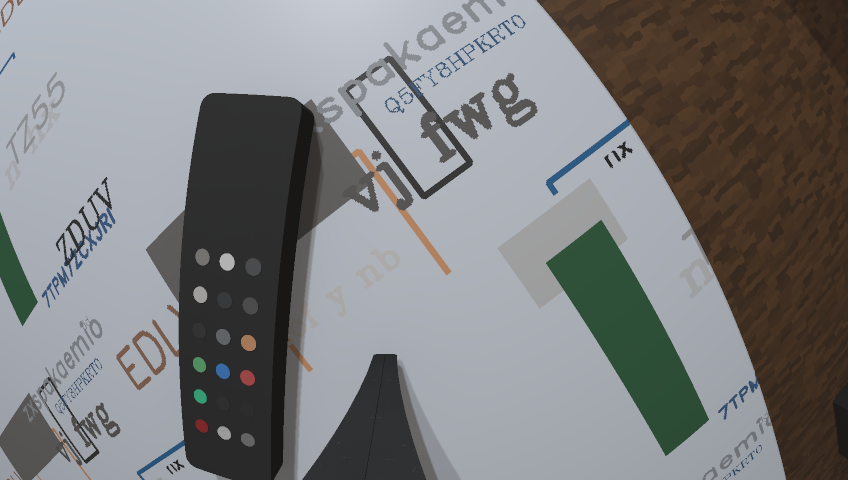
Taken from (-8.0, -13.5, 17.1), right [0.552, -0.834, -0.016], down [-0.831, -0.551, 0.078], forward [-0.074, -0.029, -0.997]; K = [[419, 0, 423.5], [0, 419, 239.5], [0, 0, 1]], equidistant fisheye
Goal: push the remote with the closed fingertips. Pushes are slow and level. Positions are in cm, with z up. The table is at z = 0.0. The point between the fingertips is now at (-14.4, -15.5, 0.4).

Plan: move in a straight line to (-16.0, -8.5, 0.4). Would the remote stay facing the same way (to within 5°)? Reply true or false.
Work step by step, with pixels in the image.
The push goes from (385, 359) to (236, 297).
In the image, it goes mostly left.
The center of mass is at (234, 304). Projected to the push's height, it's at (238, 302).
The push's line passes through the center of mass.
Pushing left, through the center of mass, slides it with almost no turn.
Answer: true

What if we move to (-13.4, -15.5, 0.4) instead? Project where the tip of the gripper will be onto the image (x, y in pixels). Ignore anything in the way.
(397, 341)
